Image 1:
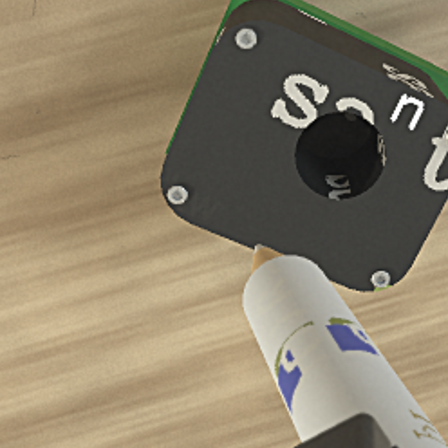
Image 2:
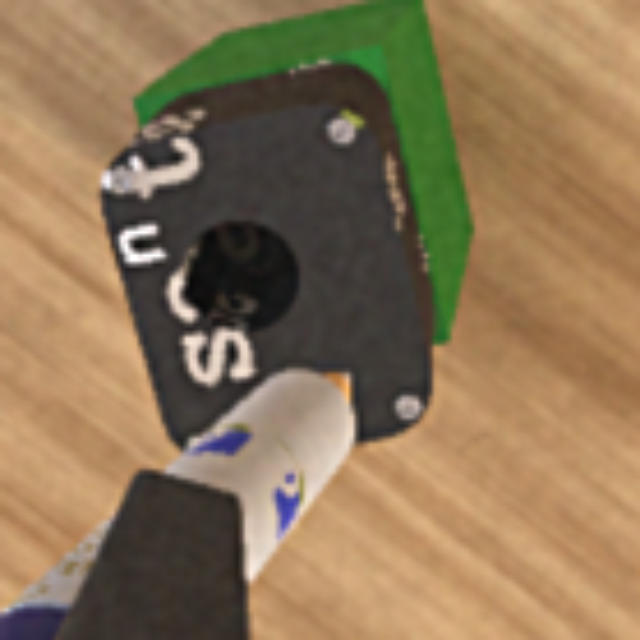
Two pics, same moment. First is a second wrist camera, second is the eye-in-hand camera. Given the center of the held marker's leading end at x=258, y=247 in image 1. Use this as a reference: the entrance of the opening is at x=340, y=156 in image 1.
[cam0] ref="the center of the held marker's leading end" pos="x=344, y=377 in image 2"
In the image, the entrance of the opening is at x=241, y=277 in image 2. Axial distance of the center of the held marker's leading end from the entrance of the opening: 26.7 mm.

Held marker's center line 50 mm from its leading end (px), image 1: x=320, y=356
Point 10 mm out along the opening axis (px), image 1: x=343, y=169
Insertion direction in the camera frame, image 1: [-0.10, -0.34, 0.93]
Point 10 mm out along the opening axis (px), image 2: x=232, y=296
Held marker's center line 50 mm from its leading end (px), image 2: x=249, y=478
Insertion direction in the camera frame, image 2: [0.05, -0.27, 0.96]
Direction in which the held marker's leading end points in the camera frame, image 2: [0.22, -0.12, 0.97]
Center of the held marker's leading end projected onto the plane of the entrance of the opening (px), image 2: x=354, y=318
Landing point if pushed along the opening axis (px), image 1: x=261, y=203

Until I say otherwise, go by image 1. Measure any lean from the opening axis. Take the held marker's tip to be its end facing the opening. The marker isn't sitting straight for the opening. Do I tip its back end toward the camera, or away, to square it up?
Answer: Away

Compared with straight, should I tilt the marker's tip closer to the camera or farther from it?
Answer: Closer to the camera.

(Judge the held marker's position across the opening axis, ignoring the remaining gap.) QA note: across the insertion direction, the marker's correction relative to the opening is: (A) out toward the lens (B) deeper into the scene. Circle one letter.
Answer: A

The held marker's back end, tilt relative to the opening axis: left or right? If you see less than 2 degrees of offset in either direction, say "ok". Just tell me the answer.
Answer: Right

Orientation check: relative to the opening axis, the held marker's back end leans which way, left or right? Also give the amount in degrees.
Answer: Right, 12 degrees

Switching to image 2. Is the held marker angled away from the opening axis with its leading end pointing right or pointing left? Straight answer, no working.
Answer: Right

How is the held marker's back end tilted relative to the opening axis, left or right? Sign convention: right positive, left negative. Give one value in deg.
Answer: -11
